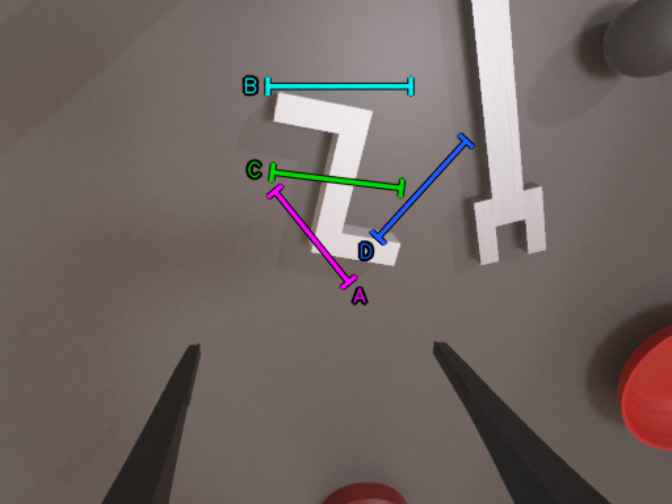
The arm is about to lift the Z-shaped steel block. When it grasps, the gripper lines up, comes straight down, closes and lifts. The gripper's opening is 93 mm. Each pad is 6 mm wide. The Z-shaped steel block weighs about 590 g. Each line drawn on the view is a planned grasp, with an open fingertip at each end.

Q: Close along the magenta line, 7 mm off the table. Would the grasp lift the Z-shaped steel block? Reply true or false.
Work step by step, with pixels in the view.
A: Open fingertips: (275, 191) and (348, 282)
Way in: clear.
The fingers overlap it by 16 mm from their tips.
They meet a corner or a slope.
That's too steep for friction to hold.
Answer: false
